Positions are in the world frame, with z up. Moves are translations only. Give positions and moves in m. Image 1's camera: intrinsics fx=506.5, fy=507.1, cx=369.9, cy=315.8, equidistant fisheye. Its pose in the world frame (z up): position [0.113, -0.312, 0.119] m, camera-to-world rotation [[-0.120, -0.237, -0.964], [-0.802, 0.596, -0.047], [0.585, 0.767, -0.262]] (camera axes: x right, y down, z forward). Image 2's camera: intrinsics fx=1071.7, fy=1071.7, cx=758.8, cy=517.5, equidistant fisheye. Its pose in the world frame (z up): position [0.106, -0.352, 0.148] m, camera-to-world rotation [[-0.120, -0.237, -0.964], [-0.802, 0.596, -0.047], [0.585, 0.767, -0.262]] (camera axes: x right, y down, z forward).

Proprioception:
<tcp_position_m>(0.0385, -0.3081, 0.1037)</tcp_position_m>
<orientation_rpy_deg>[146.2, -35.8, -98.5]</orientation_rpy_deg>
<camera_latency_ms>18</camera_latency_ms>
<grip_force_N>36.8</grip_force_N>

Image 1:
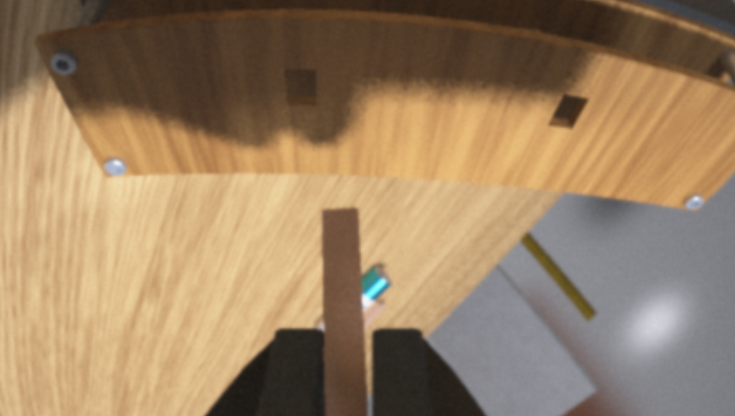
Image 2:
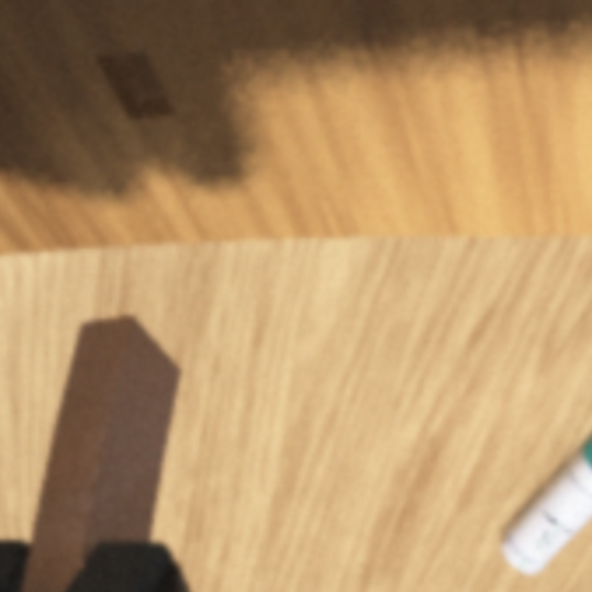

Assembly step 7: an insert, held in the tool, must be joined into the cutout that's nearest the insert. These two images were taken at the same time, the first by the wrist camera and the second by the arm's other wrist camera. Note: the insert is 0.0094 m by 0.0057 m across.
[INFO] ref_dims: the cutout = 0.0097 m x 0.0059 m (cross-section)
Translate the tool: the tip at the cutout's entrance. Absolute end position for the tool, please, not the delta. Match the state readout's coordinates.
(0.0384, -0.3185, 0.0746)
